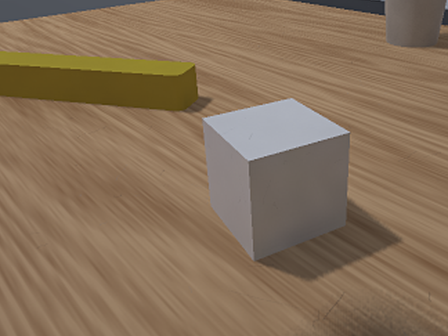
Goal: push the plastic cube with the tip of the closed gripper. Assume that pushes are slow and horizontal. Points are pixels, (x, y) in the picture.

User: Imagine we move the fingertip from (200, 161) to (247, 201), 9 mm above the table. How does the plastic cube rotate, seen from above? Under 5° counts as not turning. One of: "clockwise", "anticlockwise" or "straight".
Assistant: anticlockwise
